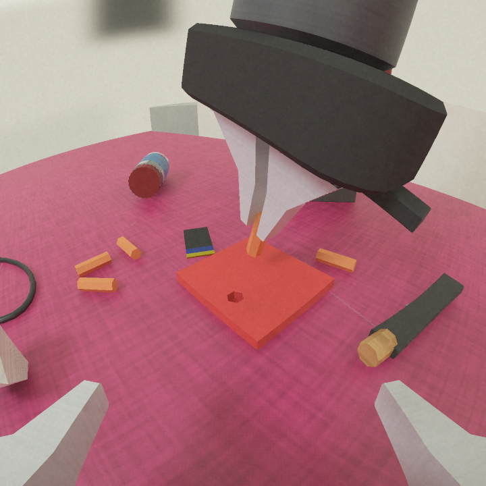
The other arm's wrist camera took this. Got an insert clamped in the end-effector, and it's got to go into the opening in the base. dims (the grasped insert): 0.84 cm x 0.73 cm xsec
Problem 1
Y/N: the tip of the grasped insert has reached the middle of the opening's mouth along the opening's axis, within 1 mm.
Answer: No
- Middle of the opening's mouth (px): (235, 296)
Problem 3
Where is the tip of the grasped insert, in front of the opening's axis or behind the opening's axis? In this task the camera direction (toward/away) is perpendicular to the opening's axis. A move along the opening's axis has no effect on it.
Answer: Behind
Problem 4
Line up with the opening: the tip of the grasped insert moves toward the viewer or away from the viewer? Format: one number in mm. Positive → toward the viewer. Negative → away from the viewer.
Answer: 21.0
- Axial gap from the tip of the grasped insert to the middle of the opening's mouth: 12.4 mm
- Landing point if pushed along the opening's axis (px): (253, 270)
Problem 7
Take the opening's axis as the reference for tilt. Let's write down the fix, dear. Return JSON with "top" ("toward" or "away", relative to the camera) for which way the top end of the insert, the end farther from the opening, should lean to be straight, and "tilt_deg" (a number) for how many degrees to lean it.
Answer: {"top": "away", "tilt_deg": 14}
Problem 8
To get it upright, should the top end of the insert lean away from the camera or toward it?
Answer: away
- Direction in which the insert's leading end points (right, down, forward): [-0.18, 0.70, 0.69]
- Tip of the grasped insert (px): (253, 251)
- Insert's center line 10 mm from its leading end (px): (257, 238)
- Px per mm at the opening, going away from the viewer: 1.4
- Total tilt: 18°
